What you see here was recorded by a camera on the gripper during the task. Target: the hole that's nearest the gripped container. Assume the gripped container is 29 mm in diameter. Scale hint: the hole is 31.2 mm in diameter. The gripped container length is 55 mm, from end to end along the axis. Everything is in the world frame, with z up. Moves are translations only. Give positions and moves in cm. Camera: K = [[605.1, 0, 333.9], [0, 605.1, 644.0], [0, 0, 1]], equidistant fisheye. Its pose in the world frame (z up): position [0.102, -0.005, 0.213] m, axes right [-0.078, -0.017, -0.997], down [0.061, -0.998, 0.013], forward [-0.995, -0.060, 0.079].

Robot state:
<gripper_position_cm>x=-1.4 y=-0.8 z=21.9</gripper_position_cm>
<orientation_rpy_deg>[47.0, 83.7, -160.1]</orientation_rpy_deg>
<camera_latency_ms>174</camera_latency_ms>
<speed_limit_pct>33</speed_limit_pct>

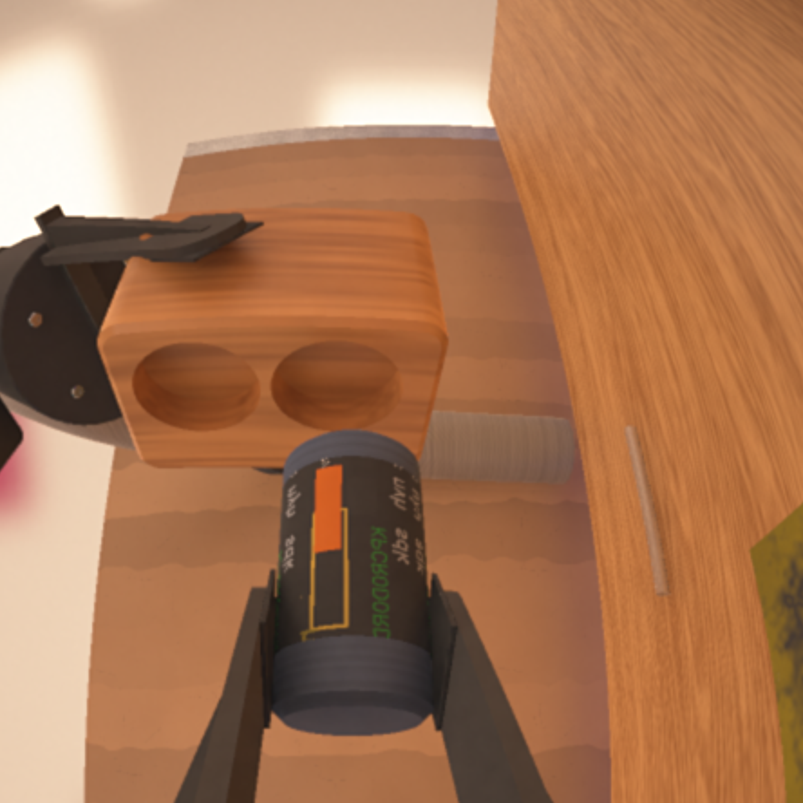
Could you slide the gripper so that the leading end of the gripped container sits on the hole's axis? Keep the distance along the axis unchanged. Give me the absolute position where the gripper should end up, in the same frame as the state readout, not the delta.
x=-1.3 y=-0.8 z=22.2
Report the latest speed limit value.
33%
